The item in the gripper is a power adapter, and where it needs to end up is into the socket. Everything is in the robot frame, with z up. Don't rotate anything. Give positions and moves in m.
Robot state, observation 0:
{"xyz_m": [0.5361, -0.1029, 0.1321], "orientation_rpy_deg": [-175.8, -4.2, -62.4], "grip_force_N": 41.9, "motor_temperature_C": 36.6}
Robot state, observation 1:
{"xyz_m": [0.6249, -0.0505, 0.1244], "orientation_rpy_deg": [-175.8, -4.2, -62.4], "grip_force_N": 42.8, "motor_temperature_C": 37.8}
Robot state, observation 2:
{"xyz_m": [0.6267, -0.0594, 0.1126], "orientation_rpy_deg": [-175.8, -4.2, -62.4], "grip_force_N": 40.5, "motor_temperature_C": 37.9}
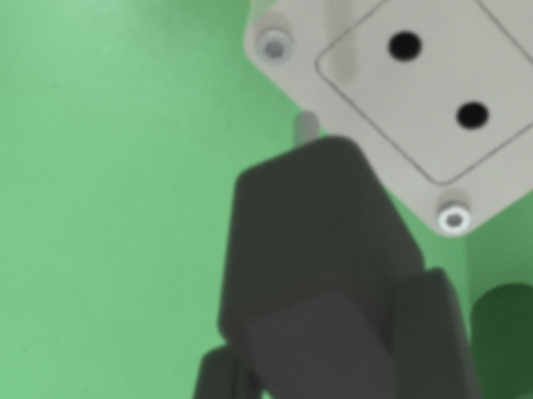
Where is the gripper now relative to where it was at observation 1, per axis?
[0.0018, -0.0089, -0.0118]
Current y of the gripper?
-0.0594 m
